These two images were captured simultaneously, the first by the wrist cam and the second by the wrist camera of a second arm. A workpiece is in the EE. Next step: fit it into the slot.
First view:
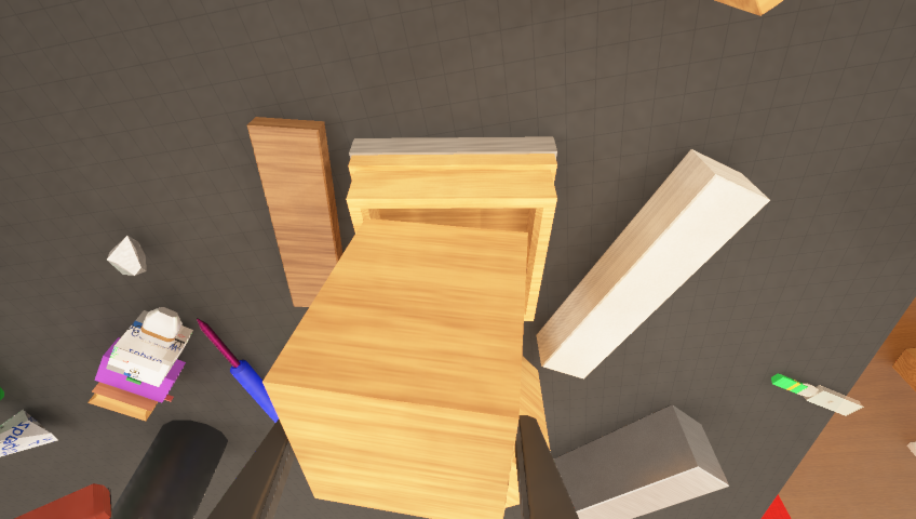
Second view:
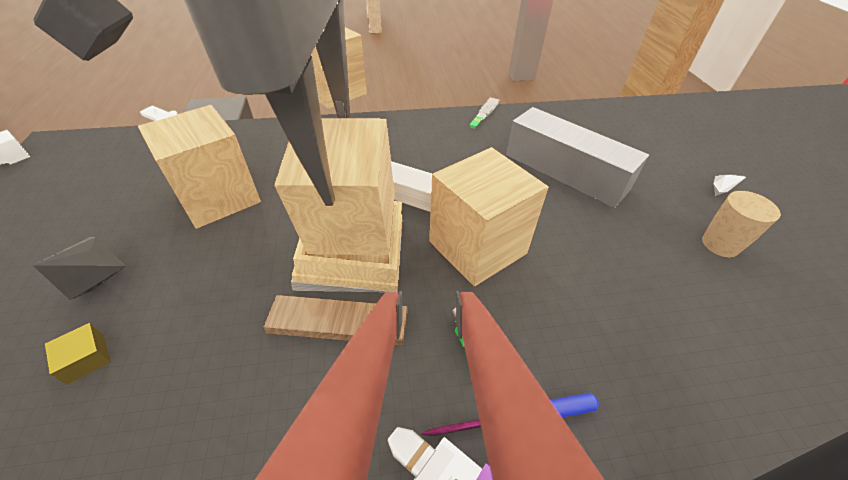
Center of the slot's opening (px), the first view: (453,269)
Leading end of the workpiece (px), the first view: (446,287)
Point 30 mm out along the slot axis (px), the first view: (451,335)
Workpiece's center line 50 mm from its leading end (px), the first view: (414,404)
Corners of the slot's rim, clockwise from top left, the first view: (367,212), (536,212), (521,313), (390,312)
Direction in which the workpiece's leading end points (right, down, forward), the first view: [0.16, -0.60, 0.79]
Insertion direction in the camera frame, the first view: [0.02, -0.73, 0.68]
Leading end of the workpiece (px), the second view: (353,222)
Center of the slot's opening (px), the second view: (352,227)
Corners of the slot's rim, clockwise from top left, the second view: (320,196), (394,205), (388,261), (304,252)
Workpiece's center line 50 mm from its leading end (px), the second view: (339,171)
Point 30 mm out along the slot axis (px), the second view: (353,196)
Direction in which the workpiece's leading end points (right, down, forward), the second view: [0.02, 0.57, 0.82]
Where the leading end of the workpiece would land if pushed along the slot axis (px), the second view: (353,230)
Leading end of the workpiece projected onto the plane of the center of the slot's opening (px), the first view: (446,270)
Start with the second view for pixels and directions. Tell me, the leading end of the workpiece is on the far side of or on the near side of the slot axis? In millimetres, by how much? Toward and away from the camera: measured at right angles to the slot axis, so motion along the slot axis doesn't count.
Near side, 2.7 mm
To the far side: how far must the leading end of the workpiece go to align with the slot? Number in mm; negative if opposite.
2.7
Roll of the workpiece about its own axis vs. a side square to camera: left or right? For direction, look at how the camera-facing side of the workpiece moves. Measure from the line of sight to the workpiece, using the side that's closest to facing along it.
Left
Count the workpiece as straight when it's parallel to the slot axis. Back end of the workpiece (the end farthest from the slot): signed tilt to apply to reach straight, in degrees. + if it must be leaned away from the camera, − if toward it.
7.0°
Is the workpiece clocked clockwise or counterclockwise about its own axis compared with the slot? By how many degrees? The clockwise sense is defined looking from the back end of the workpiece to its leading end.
Clockwise, 0.3°
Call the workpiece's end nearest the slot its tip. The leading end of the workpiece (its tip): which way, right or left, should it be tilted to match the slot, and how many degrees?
Left, 10.4°
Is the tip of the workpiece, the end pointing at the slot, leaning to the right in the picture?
Yes
